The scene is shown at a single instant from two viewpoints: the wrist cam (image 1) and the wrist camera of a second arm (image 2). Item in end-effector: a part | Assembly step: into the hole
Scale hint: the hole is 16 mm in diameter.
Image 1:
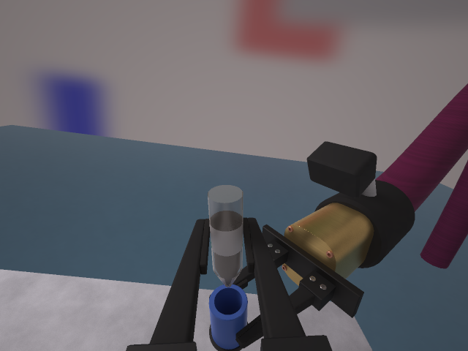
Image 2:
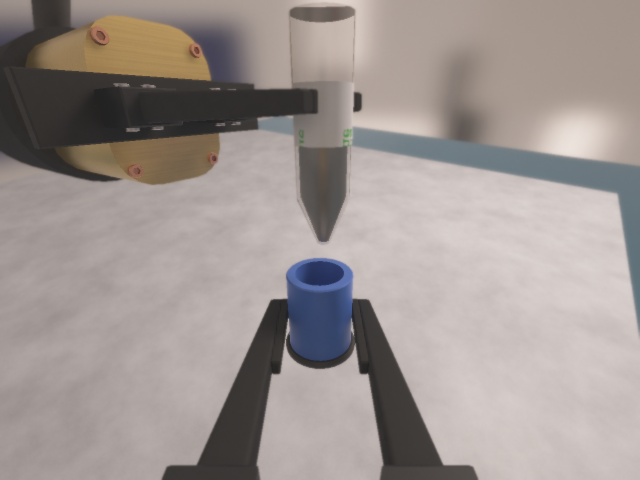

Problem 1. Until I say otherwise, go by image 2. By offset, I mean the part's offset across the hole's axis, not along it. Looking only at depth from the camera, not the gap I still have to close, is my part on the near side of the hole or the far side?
It's on the near side.
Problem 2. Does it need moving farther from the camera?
Yes.
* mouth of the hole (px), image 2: (319, 272)
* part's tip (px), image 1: (228, 284)
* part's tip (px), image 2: (323, 242)
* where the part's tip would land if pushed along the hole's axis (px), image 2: (323, 274)
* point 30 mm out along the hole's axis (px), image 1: (227, 261)
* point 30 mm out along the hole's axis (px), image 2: (318, 181)
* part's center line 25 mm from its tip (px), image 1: (227, 249)
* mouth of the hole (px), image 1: (228, 300)
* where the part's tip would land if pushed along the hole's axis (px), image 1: (228, 297)
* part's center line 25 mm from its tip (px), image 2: (323, 159)
